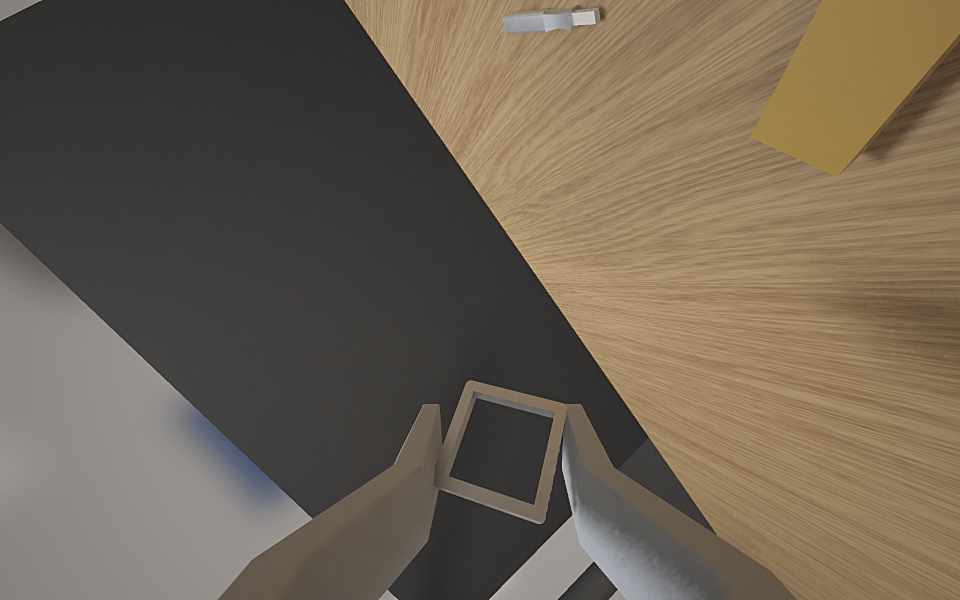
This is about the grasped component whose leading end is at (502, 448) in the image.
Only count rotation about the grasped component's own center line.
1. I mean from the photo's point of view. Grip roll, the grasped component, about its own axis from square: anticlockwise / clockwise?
clockwise

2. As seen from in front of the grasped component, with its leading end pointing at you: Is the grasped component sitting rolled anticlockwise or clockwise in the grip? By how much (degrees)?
17° anticlockwise

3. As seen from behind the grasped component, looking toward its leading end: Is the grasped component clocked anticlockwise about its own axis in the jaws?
no

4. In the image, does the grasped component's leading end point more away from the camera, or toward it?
away
